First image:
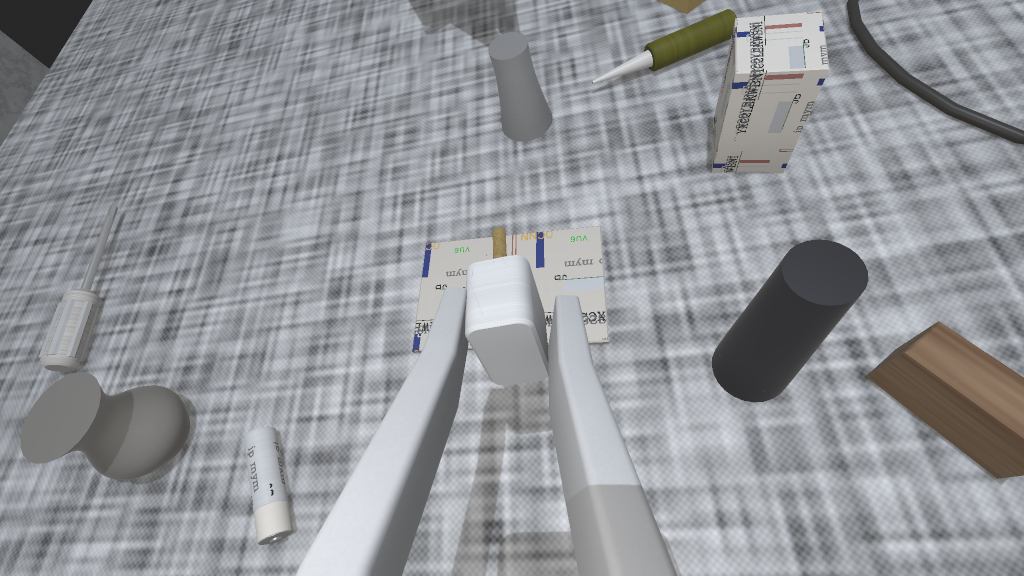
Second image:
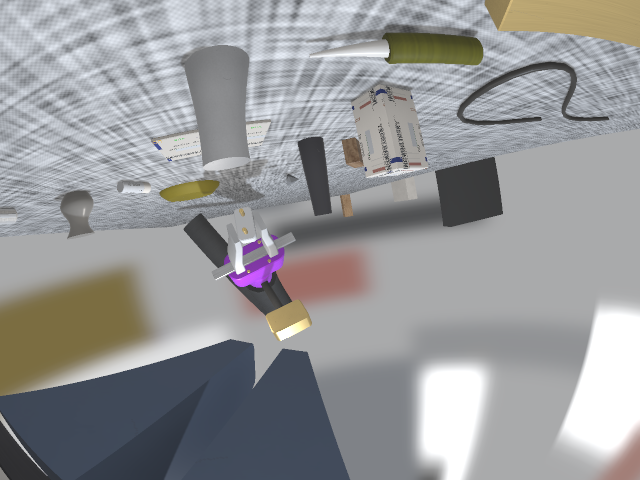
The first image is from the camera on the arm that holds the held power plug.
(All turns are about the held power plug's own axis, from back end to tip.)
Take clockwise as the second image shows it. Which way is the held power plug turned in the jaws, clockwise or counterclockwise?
clockwise

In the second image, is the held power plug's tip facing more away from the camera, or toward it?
toward
